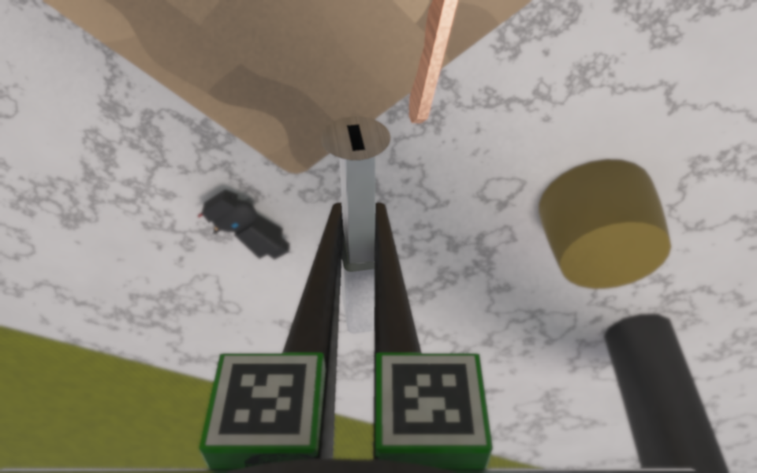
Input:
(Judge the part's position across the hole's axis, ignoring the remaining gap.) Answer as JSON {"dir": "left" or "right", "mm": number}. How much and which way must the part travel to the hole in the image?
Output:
{"dir": "left", "mm": 11.7}
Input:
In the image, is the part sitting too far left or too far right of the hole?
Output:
Right
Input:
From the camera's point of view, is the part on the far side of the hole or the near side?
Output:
The far side
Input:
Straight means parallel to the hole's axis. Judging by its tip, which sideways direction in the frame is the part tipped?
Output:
Left
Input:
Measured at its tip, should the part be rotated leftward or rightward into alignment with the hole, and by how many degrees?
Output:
Rightward, 8°
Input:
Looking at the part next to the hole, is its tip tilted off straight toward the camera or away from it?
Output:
Its tip is tilted off toward the camera.
